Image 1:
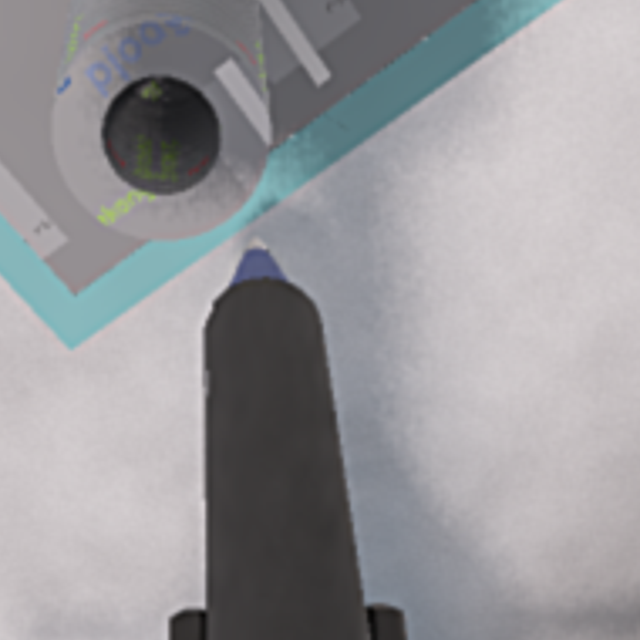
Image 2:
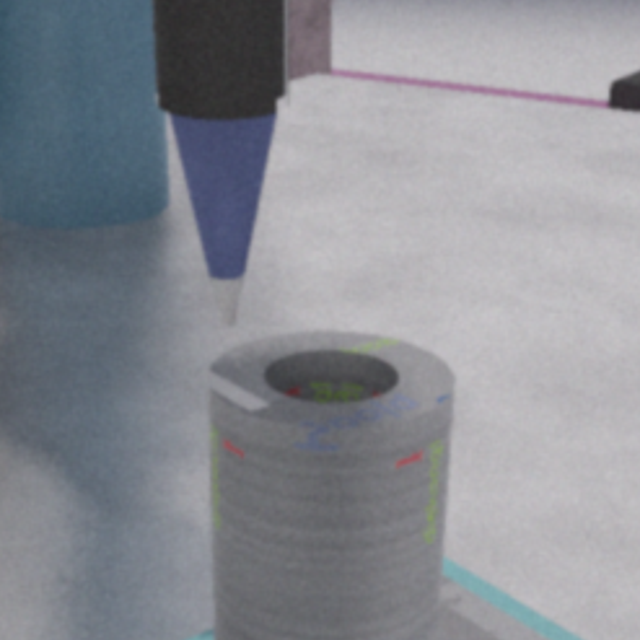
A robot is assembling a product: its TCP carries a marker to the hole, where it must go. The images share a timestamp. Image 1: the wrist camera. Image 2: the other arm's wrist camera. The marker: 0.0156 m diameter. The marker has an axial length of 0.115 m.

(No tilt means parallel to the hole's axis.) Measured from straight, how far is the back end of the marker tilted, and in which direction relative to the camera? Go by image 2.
3°, toward the camera
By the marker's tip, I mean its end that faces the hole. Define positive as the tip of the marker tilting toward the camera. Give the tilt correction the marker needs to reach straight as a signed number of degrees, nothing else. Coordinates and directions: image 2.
3
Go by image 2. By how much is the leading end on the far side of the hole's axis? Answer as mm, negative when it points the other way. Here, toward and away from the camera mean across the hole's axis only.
14.7
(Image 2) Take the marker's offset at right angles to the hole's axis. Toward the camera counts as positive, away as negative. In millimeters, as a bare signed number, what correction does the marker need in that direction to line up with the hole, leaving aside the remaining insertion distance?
14.7
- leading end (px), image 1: x=255, y=242
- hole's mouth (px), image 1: x=161, y=137
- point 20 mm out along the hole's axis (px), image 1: x=159, y=203
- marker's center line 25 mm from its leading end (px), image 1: x=261, y=321
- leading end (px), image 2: x=227, y=324
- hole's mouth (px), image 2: x=331, y=375
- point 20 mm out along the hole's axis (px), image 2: x=334, y=211
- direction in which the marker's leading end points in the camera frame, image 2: [-0.01, 0.87, 0.49]
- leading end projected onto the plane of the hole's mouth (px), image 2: x=228, y=330
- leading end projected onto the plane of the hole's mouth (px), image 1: x=255, y=239
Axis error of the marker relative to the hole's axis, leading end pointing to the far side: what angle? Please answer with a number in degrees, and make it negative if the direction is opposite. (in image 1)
3
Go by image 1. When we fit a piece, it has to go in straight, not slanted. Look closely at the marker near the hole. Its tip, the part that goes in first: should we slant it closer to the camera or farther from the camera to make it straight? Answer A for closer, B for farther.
A
